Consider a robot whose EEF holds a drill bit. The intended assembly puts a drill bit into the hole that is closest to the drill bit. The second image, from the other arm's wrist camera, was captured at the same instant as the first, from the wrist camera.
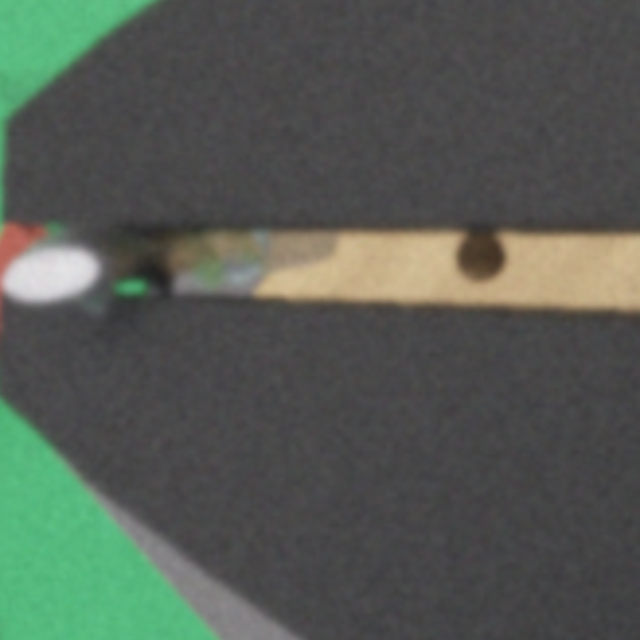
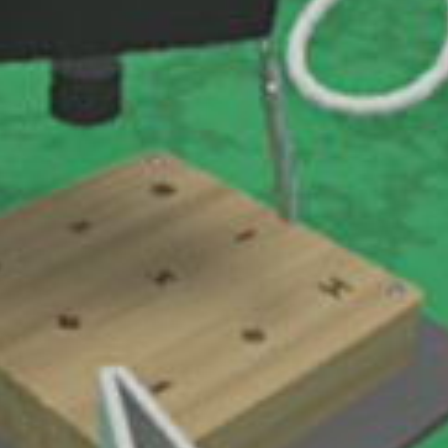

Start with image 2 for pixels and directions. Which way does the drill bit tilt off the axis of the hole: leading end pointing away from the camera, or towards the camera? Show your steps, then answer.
If it were straight, the drill bit would be seen about 59° from end-on
It's seen about 63° from end-on
Its back end leans 63 - 59 = 4° away from the camera, so its leading end points towards the camera
Answer: towards

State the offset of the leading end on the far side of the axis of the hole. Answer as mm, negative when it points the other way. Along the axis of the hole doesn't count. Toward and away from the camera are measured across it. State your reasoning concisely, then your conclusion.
Image 2: leading end at (290, 218), hole at (253, 334)
Image 1: leading end at (313, 237), hole at (479, 256)
Let g be the gap along the axis, d the offset away from image 2's camera, and s the offset to the right in image 2
s ≈ 4.5 mm
In image 2 it looks 23.8 mm out along the axis: 0.81 g + 0.58 d - 0.01 s = 23.8
In image 1 it looks -0.4 mm across the axis (down is positive): 1.0 d + 0.03 s = -0.4
Solving: g = 29.8 mm, d = -0.5 mm
Answer: -0.5

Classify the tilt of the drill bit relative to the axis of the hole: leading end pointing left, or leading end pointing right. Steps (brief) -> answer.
Leading end at (290, 218)
30 mm back along its center line: (269, 80)
If it were straight, that would be at (305, 83)
The difference has a component of 36.6 px left
At about 5.18 px/mm, that's 36.6 / 5.18 = 7.1 mm
Its back end leans asin(7.1 / 30) = 14° that way, so its leading end points right
Answer: right
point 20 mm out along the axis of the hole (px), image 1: (406, 250)
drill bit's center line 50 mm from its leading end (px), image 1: (148, 261)
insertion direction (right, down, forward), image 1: [0.58, 0.04, 0.81]
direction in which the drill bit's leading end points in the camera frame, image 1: [0.37, -0.02, 0.93]
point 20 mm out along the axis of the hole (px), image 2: (263, 255)
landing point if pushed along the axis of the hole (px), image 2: (273, 339)
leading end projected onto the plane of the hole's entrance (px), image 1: (435, 248)
